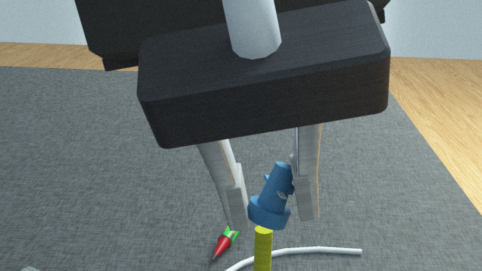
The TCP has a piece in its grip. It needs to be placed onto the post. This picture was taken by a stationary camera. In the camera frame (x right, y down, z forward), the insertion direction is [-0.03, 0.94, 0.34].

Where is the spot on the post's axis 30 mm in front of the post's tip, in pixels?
(266, 176)
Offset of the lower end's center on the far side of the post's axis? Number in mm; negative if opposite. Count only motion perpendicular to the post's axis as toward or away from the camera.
-10.9
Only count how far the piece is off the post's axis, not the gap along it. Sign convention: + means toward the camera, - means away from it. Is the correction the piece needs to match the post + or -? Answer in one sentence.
The correction is -.
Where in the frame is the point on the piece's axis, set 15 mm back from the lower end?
(275, 192)
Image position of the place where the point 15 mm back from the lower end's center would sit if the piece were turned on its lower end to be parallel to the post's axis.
(266, 192)
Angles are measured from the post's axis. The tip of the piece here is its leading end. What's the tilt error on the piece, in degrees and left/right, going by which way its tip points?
17.2° left
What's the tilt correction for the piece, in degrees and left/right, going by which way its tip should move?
17.2° right
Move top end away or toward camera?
toward
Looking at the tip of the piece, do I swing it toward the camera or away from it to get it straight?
Away
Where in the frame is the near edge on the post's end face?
(263, 233)
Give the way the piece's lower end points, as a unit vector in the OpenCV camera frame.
[-0.33, 0.92, 0.23]
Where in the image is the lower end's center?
(265, 220)
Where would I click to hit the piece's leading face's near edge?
(265, 228)
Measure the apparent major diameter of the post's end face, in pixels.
18
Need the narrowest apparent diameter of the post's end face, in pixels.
9
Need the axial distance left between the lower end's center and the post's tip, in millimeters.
11.3
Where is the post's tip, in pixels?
(263, 229)
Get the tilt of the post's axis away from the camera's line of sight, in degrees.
60.7
